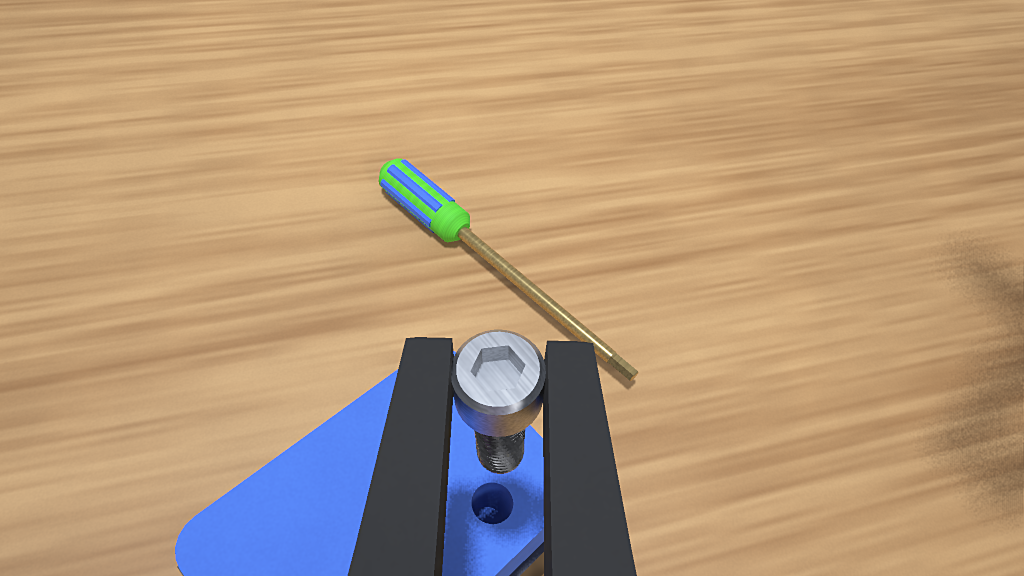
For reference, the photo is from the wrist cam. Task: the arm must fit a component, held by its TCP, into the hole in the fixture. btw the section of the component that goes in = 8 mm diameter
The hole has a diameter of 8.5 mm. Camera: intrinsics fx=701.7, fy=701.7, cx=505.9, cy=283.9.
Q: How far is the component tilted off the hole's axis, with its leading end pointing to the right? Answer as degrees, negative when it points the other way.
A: 6

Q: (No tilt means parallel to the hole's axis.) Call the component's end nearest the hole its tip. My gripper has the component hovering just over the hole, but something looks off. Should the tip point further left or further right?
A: Further left.

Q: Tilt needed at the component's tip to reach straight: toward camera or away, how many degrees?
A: Toward, 3°

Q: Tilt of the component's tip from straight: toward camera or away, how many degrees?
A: Away, 3°

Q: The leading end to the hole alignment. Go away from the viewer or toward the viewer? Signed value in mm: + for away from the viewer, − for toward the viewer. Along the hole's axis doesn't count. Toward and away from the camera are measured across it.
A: 2.1

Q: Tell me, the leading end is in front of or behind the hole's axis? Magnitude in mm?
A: in front, 2.1 mm
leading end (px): [500, 451]
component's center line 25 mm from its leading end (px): [498, 384]
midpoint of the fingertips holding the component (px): [499, 353]
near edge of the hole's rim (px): [487, 523]
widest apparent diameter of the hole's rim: 42 px
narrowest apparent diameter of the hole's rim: 41 px
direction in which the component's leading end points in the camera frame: [0.00, 0.56, 0.83]
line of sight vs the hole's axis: 19 degrees
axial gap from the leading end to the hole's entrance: 31.1 mm
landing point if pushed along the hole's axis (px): [485, 511]
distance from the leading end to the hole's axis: 2.3 mm
